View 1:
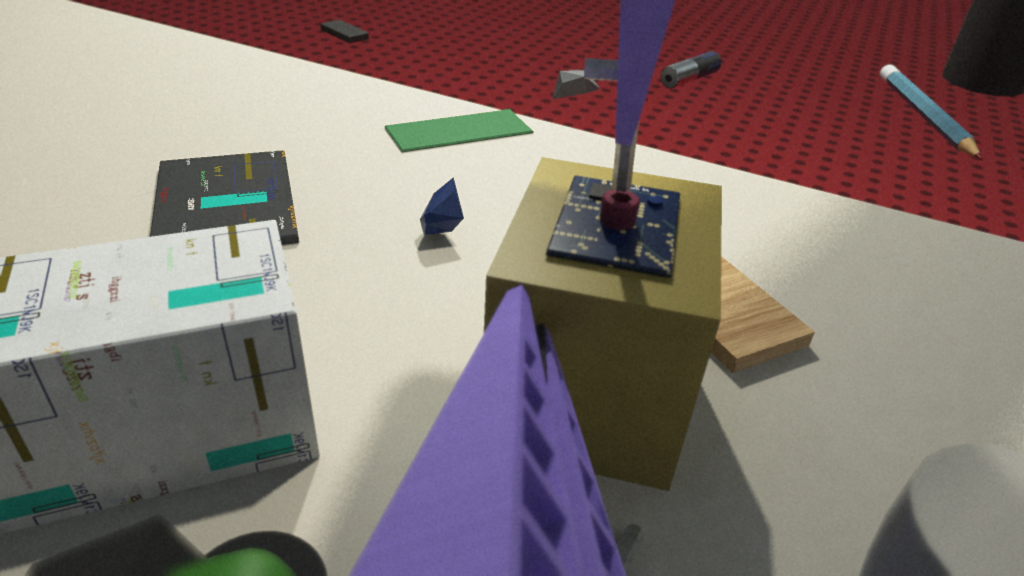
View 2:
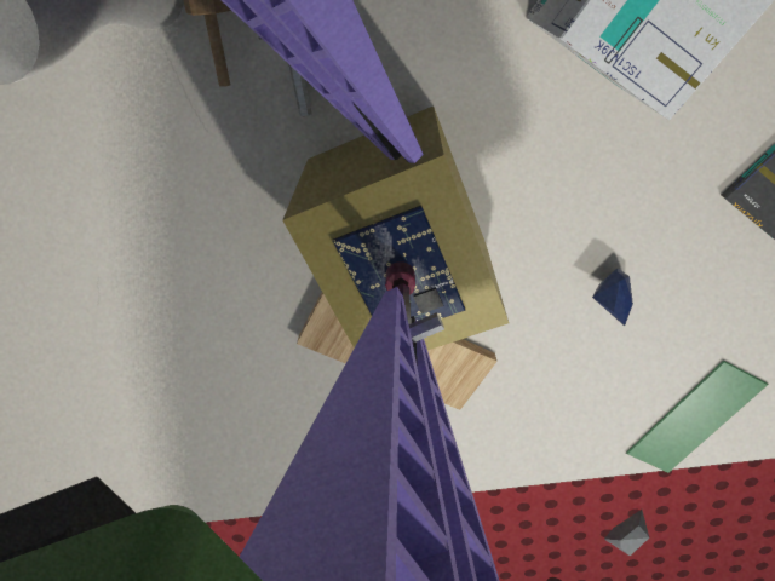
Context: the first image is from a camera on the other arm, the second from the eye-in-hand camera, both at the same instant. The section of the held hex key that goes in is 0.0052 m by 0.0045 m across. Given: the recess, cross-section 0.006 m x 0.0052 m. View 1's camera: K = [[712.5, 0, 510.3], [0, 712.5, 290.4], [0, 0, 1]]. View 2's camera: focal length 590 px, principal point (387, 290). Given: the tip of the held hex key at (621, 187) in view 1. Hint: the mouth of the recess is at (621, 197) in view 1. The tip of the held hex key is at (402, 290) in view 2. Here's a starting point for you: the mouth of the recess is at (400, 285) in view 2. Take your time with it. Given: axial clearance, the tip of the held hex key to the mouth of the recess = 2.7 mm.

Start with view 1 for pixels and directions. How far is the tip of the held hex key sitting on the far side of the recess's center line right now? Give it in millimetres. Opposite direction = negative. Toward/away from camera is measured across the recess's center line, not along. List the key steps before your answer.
View 1: leading end at (621, 187), recess at (621, 197)
View 2: leading end at (402, 290), recess at (400, 285)
Let g be the gap along the axis, d the offset away from view 1's camera, and s the offset to the right in view 1
s ≈ -0.5 mm
In view 1 it looks 2.6 mm out along the axis: 0.88 g + 0.48 d = 2.6
In view 2 it looks 1.6 mm out along the axis: 0.5 g + 0.79 d + 0.35 s = 1.6
Solving: g = 2.6 mm, d = 0.6 mm
Final answer: +0.6
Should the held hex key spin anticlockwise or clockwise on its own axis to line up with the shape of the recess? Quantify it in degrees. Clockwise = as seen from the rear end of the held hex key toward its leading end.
4° clockwise
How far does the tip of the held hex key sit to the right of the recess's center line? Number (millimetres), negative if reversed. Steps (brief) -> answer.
Leading end at (621, 187), recess at (621, 197)
Gap along the axis ≈ 2.7 mm
Pushed straight in, it lands at (619, 196)
Its miss has a component of 1.9 px to the left
Scale that way ≈ 3.72 px/mm
Offset = 1.9 / 3.72 = 0.5 mm
Final answer: -0.5
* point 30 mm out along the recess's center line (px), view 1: (639, 90)
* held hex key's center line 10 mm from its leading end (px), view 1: (624, 155)
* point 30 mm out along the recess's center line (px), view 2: (400, 336)
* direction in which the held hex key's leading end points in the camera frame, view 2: [0.02, -0.40, 0.92]
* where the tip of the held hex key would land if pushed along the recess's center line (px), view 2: (402, 286)
